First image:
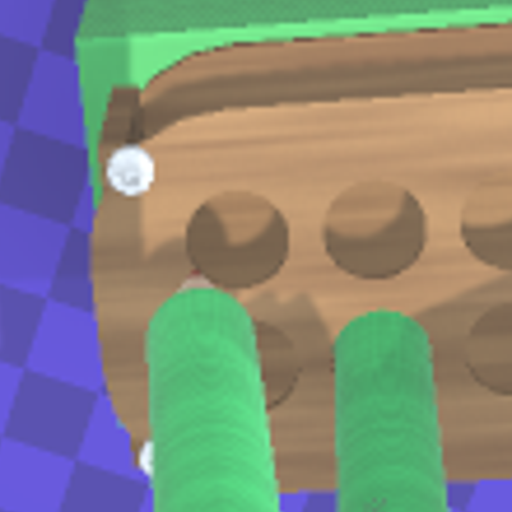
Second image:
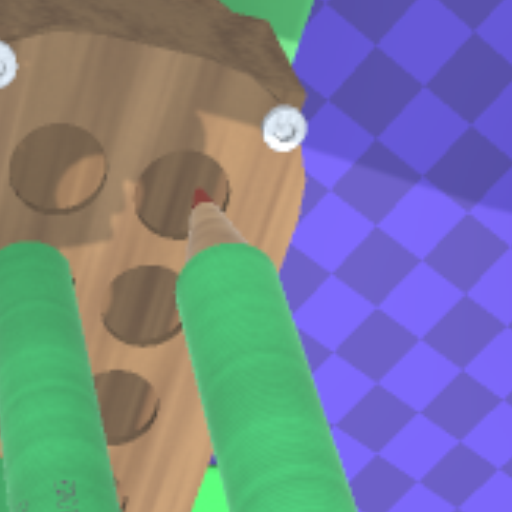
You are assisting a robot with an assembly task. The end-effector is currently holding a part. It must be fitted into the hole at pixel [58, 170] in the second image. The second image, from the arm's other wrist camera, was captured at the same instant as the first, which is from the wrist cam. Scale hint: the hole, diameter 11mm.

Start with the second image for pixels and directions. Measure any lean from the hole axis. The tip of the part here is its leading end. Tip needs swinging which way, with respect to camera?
Away from the camera.
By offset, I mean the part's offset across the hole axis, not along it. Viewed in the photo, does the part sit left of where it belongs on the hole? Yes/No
No
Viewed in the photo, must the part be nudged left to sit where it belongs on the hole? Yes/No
Yes
